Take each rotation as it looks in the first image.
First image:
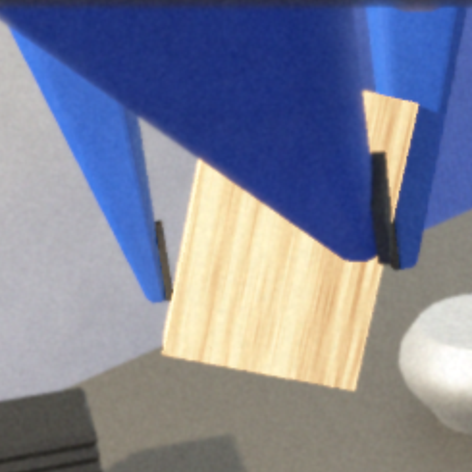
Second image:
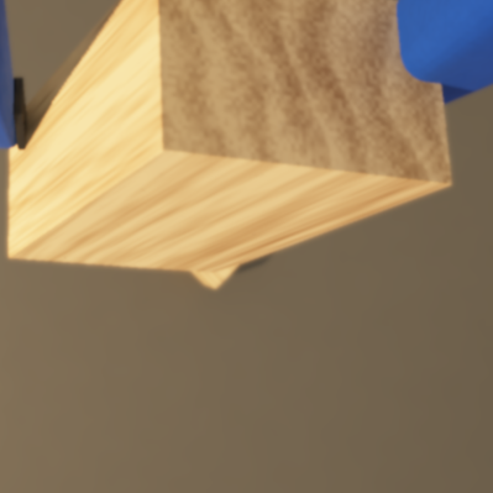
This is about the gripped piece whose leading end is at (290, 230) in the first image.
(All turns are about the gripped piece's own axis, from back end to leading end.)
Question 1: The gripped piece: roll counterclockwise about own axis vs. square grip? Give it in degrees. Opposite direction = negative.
-19

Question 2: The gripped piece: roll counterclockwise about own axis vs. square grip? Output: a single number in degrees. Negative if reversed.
-19
